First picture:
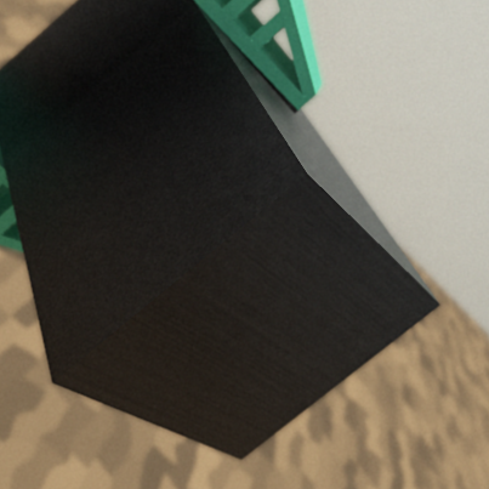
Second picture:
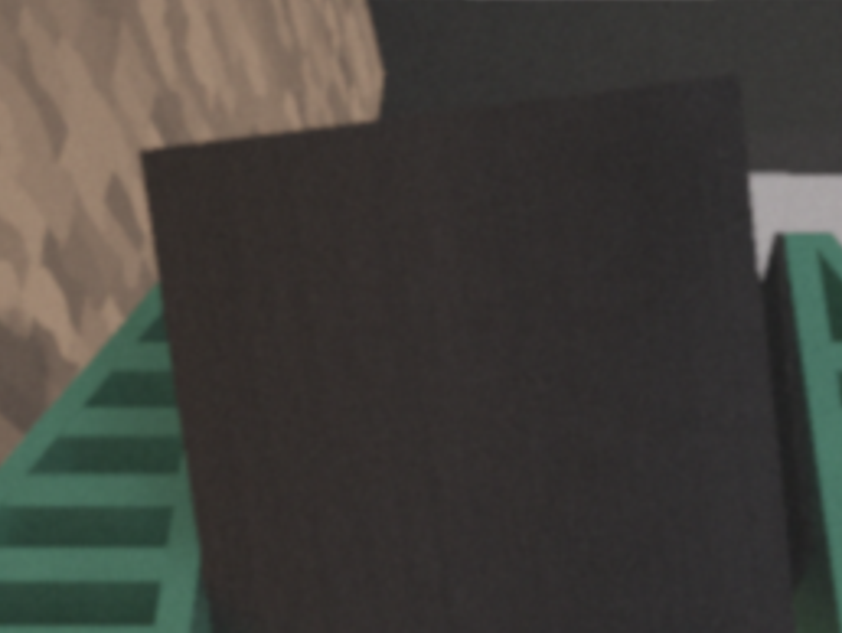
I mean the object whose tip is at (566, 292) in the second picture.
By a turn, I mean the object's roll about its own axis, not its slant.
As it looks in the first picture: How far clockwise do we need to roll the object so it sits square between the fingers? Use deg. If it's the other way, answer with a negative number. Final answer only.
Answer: -7
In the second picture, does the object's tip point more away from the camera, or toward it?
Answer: Away
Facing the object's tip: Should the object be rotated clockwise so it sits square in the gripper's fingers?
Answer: No
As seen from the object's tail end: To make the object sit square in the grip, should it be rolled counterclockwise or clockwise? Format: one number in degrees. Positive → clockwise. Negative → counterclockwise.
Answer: 7
